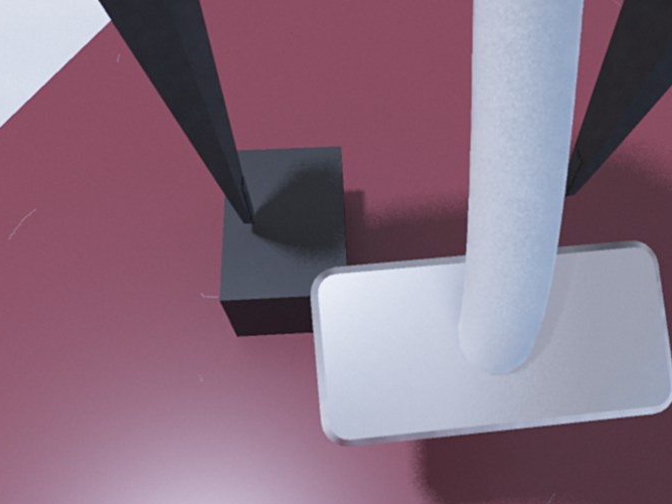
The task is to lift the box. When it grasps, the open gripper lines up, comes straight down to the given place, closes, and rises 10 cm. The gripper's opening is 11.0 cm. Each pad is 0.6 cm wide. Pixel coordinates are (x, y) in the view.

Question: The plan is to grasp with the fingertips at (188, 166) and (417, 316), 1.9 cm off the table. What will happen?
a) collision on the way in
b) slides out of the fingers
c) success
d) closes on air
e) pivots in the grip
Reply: c
